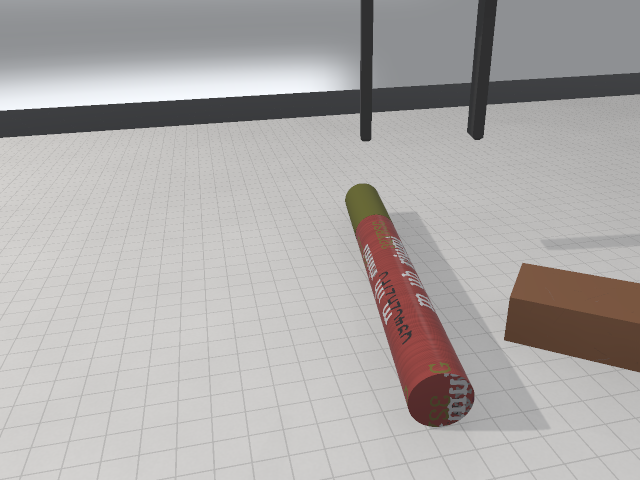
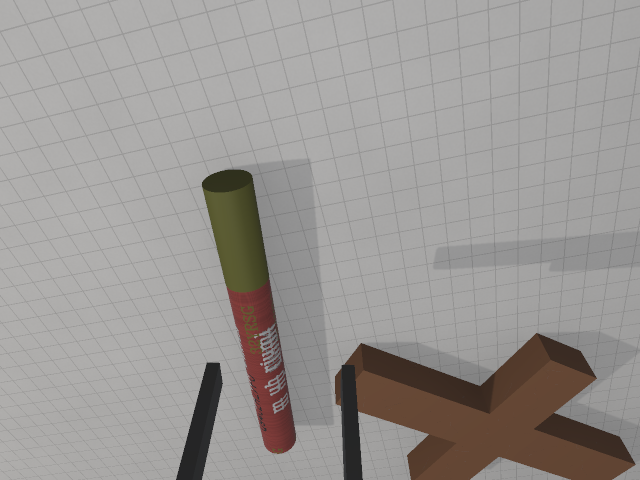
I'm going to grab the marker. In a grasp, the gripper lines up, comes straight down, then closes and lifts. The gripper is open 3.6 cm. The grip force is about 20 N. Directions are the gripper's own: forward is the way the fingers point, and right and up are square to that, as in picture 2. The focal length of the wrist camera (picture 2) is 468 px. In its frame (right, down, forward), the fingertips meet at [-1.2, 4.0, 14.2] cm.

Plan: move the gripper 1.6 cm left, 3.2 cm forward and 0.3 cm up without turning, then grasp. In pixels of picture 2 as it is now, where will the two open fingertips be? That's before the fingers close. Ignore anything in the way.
[190, 292] and [292, 294]

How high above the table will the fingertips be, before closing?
1.6 cm

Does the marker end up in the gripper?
No
